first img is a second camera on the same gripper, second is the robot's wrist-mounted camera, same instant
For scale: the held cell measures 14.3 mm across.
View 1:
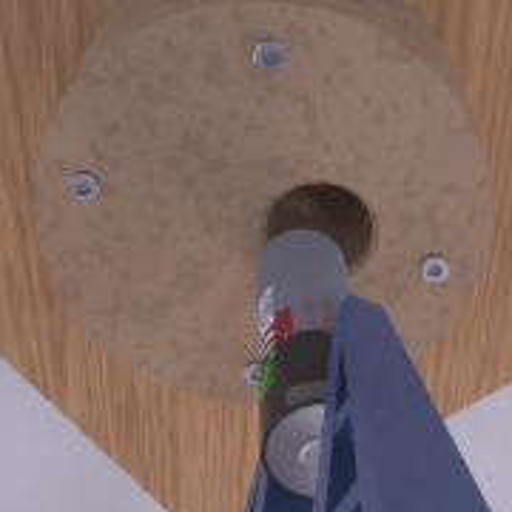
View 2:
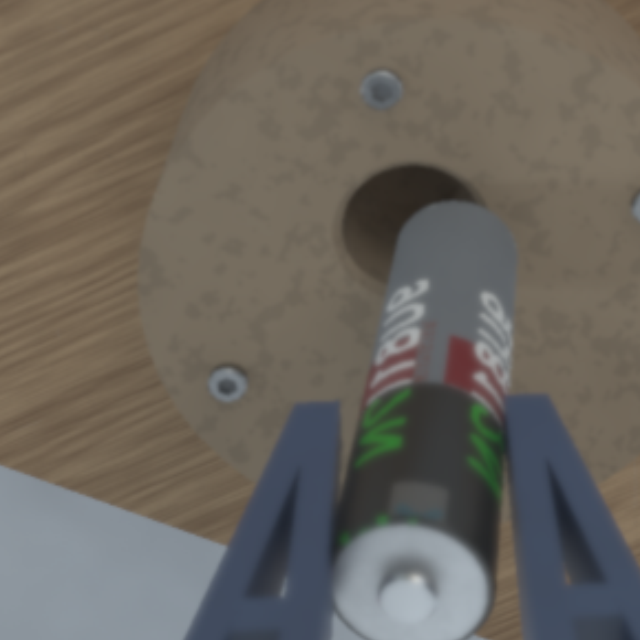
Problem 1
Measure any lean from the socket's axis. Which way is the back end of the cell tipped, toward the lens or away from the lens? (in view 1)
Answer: Toward the lens
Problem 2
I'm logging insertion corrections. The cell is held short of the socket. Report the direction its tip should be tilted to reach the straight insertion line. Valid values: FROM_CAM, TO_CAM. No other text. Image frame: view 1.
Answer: TO_CAM
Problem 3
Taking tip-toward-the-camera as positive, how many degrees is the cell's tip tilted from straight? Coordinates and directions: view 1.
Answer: -6 degrees
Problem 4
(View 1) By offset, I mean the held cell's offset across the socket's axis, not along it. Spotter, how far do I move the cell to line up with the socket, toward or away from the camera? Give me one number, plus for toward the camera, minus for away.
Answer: +4.4 mm
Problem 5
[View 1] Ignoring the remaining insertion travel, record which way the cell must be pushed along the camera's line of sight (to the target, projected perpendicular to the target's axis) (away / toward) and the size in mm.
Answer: Toward, 4.4 mm
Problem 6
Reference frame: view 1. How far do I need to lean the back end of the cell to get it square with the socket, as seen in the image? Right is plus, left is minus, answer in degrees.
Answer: -3°
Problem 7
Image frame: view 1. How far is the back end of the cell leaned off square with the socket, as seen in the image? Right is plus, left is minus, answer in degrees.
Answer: 3°
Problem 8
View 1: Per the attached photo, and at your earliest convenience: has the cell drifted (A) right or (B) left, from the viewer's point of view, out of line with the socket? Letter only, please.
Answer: B
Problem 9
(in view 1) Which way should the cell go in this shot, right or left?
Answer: It should go right.
